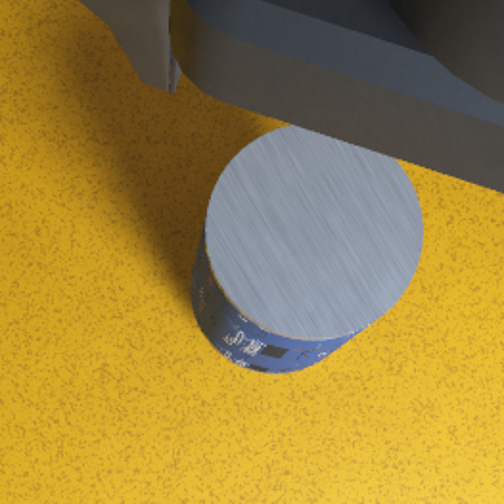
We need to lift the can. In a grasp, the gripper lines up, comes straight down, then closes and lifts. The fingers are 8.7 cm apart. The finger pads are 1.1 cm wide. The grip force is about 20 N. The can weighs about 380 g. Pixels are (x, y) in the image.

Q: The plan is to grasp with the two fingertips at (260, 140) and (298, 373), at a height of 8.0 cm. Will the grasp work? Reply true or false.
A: true
